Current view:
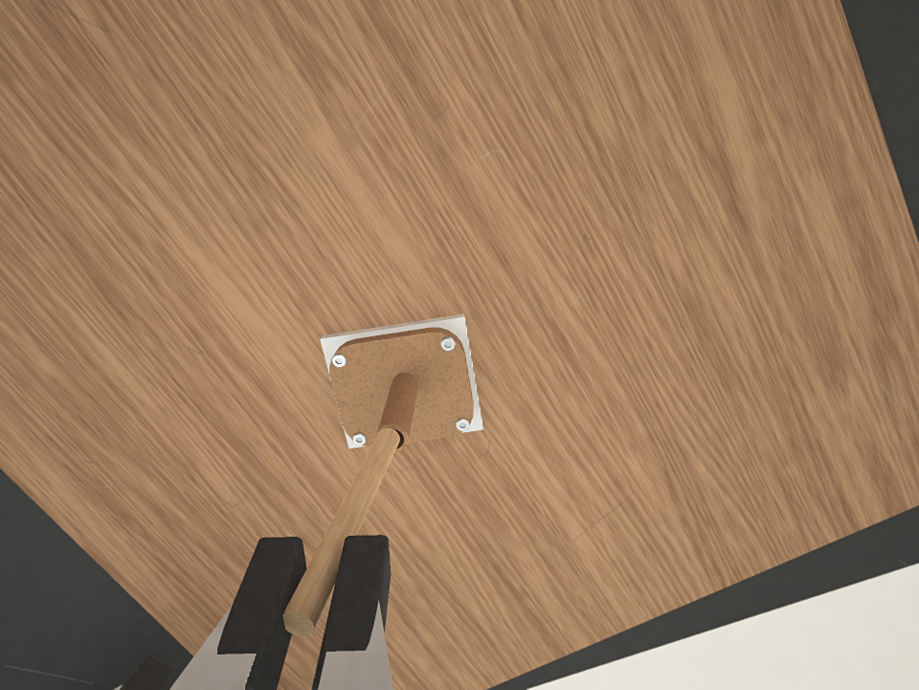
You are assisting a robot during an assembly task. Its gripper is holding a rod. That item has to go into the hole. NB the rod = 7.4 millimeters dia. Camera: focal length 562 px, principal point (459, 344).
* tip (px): (388, 437)
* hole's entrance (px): (392, 439)
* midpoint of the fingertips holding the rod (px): (326, 557)
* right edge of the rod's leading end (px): (399, 440)
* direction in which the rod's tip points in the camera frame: [0.16, -0.41, 0.90]

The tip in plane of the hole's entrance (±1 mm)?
yes
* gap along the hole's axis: 0.7 mm
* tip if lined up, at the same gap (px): (391, 440)
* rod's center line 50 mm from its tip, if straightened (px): (362, 542)
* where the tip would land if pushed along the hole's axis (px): (389, 436)

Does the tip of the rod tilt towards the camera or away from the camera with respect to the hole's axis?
towards

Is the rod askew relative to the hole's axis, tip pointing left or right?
right

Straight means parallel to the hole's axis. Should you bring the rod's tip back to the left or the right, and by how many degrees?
The left, 7°
